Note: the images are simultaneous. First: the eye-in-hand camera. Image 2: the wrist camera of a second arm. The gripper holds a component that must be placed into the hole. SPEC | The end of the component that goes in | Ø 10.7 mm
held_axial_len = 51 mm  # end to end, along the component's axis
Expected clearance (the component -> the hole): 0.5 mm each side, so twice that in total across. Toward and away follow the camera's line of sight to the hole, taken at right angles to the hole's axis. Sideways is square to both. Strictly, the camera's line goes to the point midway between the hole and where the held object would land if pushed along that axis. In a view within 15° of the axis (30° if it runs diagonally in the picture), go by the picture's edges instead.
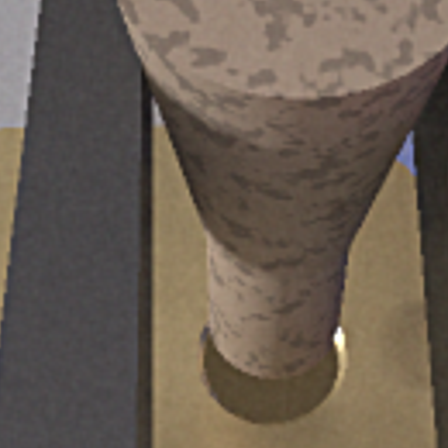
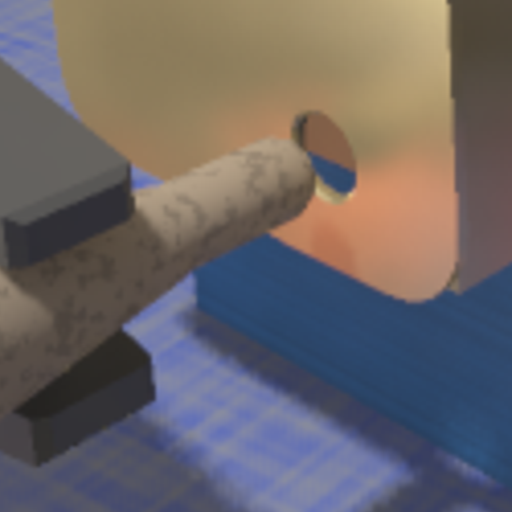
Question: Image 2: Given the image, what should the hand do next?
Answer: It's lined up and straight, so guide it straight in.
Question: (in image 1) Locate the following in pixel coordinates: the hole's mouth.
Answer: (271, 355)
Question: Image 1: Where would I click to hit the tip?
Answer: (273, 330)
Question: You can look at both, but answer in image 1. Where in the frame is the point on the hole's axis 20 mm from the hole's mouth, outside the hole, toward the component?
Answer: (278, 242)
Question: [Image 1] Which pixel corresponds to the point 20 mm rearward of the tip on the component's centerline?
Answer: (280, 210)
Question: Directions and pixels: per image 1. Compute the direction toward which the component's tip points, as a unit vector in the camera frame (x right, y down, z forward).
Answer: [0.03, 0.55, 0.83]
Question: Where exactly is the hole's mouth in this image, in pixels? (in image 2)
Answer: (323, 157)
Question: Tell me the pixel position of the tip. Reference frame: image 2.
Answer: (294, 171)
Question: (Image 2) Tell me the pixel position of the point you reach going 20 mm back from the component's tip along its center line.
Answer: (163, 233)
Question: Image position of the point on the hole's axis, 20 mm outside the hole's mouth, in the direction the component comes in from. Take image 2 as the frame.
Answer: (197, 217)
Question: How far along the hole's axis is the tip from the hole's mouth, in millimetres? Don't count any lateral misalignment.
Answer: 4.9 mm
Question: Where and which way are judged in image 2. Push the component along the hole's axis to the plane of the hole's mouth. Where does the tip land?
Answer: (323, 157)
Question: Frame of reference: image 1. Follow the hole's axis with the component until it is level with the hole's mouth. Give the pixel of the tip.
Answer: (271, 355)
